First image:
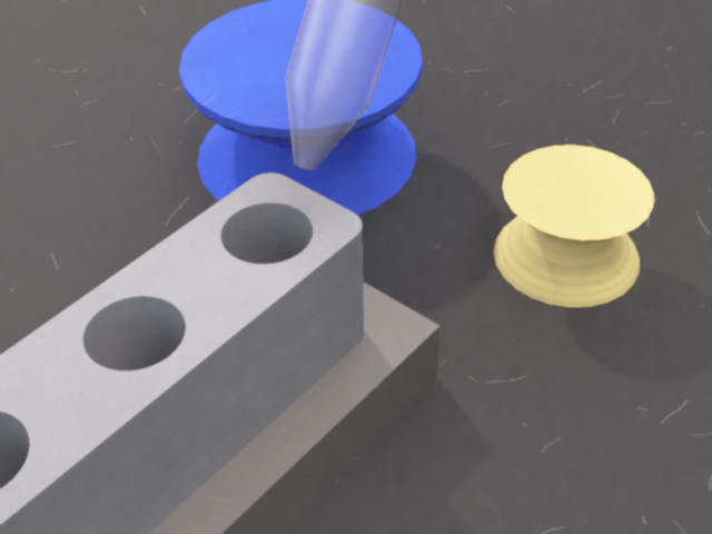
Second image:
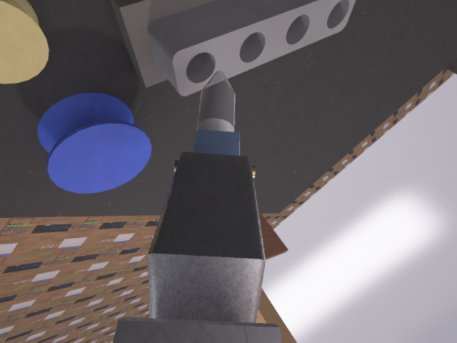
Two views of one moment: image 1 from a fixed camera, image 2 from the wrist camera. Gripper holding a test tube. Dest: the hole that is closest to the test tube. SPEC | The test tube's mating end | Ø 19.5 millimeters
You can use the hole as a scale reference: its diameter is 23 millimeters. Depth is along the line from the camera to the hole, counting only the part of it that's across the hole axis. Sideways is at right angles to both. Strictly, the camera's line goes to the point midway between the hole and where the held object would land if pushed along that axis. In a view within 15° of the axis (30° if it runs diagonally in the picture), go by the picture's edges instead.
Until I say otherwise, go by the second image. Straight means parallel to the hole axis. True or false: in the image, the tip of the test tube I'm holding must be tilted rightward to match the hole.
False
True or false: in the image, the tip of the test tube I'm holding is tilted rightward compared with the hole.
True
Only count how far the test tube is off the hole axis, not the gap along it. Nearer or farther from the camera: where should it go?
farther
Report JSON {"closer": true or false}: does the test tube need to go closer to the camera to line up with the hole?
{"closer": false}
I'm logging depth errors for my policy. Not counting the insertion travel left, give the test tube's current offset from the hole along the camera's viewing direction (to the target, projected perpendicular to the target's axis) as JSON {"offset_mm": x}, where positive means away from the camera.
{"offset_mm": -12}
